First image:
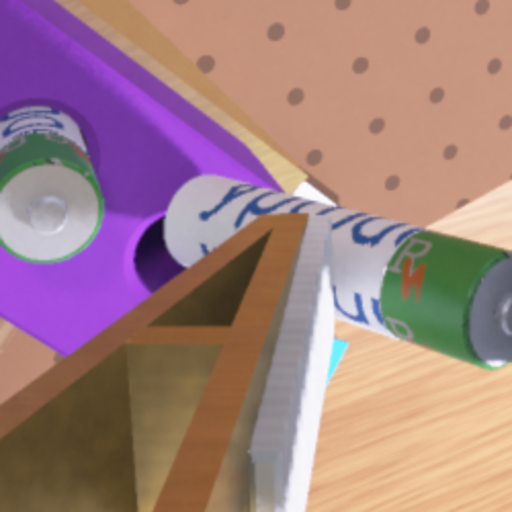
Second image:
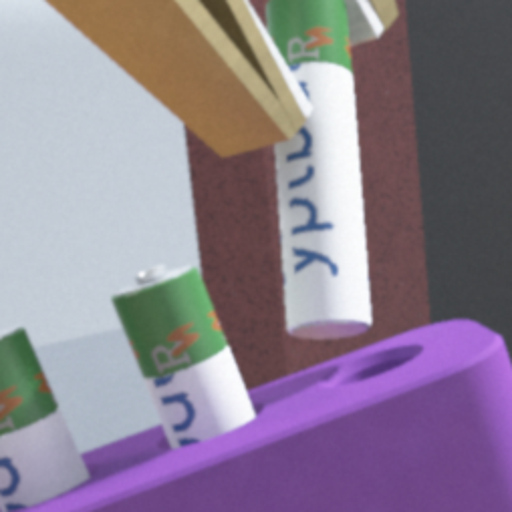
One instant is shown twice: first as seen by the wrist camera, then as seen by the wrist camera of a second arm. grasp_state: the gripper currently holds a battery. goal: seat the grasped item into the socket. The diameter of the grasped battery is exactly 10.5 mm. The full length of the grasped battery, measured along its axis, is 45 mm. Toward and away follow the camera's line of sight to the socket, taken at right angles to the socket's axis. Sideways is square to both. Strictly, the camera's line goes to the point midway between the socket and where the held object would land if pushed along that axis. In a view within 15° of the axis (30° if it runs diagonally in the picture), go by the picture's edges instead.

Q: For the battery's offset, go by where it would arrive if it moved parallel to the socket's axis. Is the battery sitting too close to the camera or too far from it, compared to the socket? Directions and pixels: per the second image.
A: Too far
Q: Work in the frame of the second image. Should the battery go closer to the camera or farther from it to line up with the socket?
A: Closer
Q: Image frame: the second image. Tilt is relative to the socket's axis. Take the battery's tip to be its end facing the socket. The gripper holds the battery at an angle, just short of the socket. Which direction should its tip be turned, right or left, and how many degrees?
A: Right, 15 degrees
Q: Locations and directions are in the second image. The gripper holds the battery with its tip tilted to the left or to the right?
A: The tip is tilted to the left.
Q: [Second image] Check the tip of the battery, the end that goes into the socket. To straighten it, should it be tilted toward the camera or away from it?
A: Away from it
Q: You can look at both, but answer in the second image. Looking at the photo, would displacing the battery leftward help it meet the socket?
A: No
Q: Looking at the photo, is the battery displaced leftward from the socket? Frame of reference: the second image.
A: Yes
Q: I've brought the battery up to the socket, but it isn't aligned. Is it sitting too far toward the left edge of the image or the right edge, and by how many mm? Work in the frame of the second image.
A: The left edge, 3.4 mm
